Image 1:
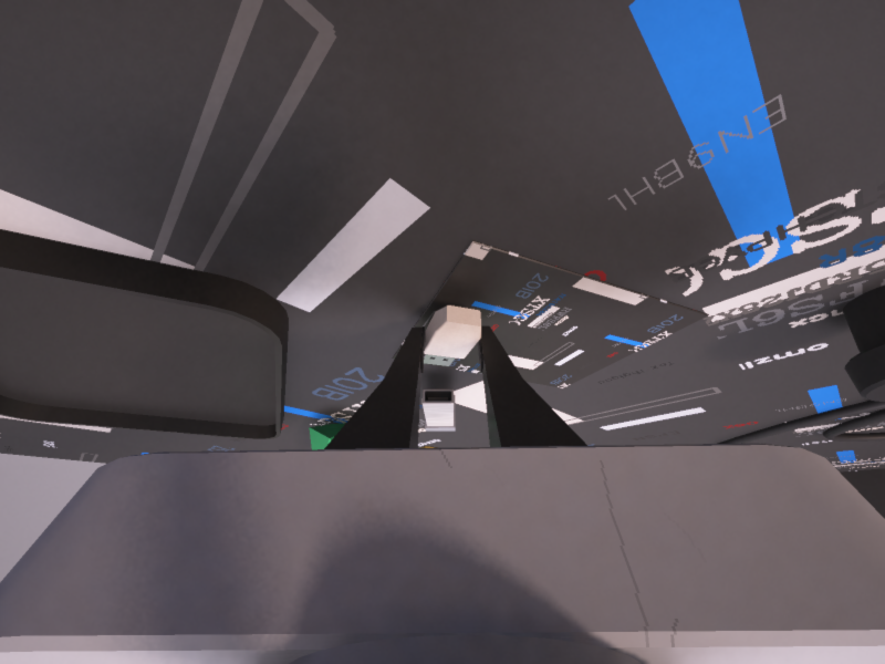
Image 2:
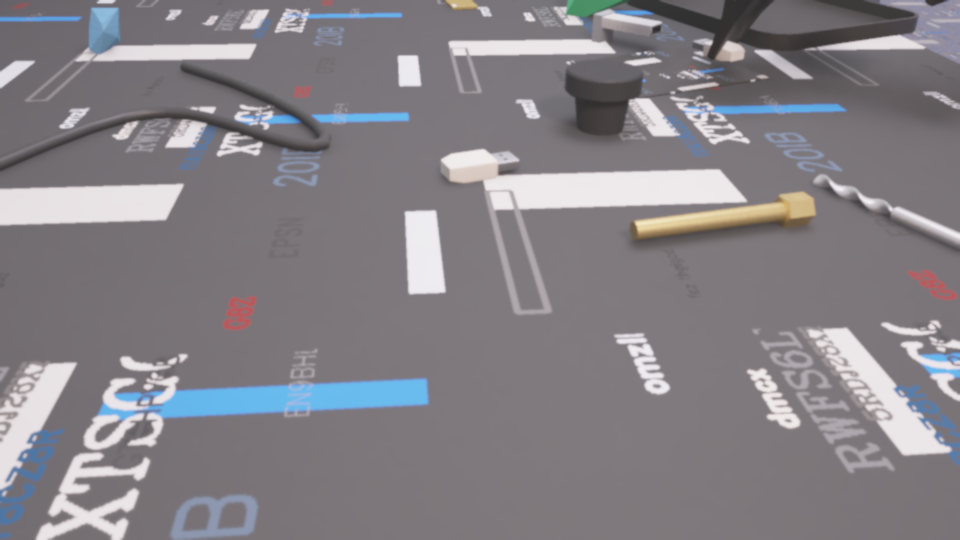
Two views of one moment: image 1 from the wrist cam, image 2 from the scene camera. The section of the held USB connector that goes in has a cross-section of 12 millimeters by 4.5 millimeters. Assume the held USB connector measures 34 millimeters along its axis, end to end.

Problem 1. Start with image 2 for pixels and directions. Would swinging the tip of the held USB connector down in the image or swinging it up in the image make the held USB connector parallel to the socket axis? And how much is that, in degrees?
Down, 5°
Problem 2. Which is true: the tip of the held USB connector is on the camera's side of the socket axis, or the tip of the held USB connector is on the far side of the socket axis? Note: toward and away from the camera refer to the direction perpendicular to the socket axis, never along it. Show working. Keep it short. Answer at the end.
Image 2: tip at [698, 43], socket at [656, 29]
Image 1: tip at [435, 359], socket at [438, 396]
Let g be the gap along the axis, d the offset away from image 2's camera, and s the offset downward in image 2
s ≈ 3.7 mm
In image 2 it looks 29.3 mm out along the axis: 0.89 g + 0.46 d = 29.3
In image 1 it looks 0.2 mm across the axis (right is positive): -0.94 d + 0.35 s = 0.2
Solving: g = 32.3 mm, d = 1.2 mm
Answer: Far side
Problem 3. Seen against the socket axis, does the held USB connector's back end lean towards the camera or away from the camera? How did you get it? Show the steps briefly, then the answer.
If it were straight, the held USB connector would be seen about 65° from end-on
It's seen about 48° from end-on
Its back end leans 65 - 48 = 17° towards the camera, so its tip points away from the camera
Answer: Towards
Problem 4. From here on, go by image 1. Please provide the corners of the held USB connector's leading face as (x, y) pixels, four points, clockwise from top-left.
[420, 353], [449, 356], [449, 366], [420, 363]
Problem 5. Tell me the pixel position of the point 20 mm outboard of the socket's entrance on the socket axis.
[436, 380]
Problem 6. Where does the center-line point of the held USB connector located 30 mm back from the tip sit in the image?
[459, 322]
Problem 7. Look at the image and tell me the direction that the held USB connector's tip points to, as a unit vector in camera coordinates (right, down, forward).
[-0.29, 0.48, 0.83]
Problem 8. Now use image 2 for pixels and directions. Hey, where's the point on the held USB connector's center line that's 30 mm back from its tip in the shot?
[732, 53]
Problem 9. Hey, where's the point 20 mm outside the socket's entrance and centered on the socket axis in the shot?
[682, 34]
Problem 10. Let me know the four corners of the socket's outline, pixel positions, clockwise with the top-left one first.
[652, 27], [661, 24], [660, 31], [651, 34]
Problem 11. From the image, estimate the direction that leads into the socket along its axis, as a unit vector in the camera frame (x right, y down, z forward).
[-0.77, -0.32, 0.56]
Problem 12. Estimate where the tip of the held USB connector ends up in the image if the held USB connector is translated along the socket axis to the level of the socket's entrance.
[656, 35]
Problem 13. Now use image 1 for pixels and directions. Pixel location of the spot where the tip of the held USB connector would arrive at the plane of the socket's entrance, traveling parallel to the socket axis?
[437, 388]
